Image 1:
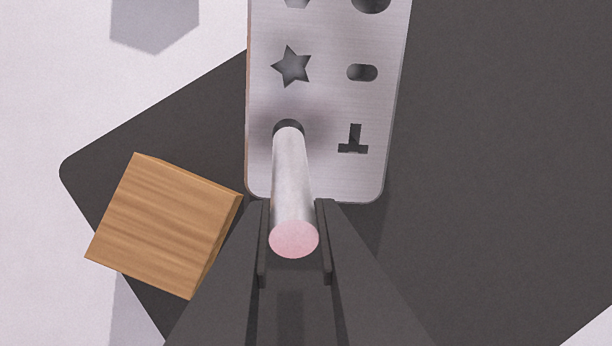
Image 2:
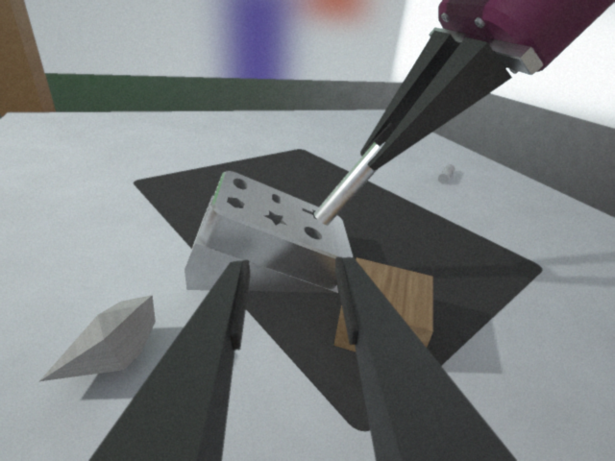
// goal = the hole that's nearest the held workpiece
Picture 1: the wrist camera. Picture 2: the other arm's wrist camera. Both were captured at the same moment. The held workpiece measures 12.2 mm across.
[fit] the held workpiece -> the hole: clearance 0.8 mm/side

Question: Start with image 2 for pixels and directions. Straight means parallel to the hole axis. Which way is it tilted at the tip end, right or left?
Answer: left
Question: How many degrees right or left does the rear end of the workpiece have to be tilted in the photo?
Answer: 10° left.
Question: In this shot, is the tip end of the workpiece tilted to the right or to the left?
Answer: It's tilted to the left.
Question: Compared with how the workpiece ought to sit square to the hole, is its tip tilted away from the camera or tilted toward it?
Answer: Toward it
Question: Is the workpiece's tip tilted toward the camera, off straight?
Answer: Yes.
